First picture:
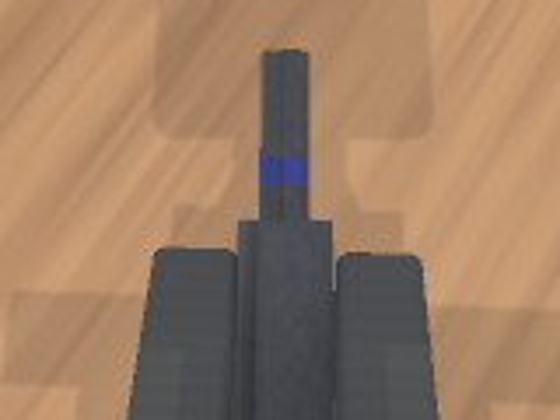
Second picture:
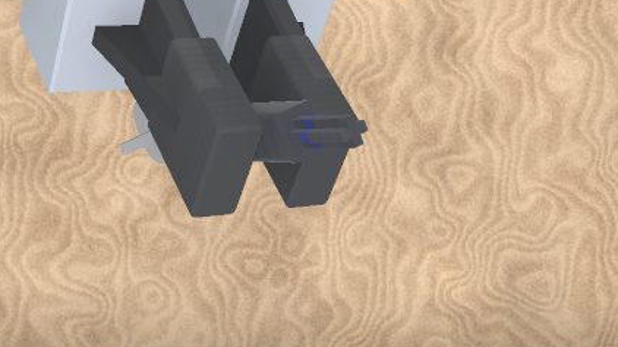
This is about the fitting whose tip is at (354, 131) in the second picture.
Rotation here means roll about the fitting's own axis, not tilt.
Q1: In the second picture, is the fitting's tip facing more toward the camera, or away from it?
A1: Toward
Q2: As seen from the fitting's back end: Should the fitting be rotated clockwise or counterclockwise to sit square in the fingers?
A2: Counterclockwise
